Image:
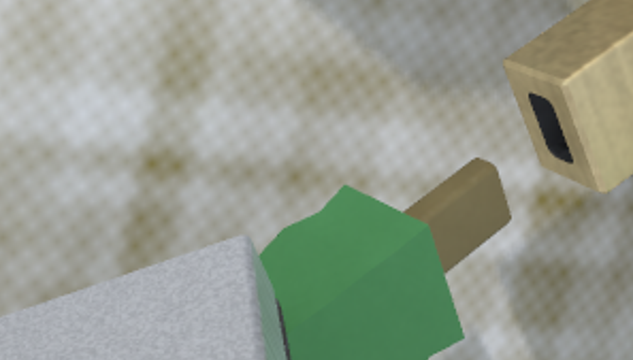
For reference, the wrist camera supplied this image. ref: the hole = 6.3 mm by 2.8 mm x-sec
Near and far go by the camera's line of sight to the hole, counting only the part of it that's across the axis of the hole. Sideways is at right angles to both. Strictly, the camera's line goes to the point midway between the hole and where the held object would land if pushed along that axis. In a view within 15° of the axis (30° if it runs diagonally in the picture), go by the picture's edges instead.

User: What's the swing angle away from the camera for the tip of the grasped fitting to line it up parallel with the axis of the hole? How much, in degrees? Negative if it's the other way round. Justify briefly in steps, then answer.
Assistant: If it were straight, the grasped fitting would be seen about 67° from end-on
It's seen about 60° from end-on
Its rear end leans 67 - 60 = 7° towards the camera, so its tip points away from the camera
Final answer: -7

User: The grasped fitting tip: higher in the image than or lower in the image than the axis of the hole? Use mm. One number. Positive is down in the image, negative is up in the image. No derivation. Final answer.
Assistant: 1.2

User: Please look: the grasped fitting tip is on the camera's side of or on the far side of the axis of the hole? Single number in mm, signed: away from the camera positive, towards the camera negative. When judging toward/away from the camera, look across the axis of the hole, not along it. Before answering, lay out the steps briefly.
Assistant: Tip at (493, 188), hole at (550, 128)
Gap along the axis ≈ 4.3 mm
Pushed straight in, it lands at (532, 160)
Its miss has a component of 34.4 px away from the camera
Scale that way ≈ 5.52 px/mm
Offset = 34.4 / 5.52 = 6.2 mm
Final answer: 6.2

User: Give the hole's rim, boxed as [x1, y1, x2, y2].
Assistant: [525, 90, 575, 166]

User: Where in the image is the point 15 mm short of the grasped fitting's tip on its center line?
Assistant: (360, 291)

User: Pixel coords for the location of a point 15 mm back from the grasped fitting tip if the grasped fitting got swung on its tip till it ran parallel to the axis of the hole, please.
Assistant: (351, 292)
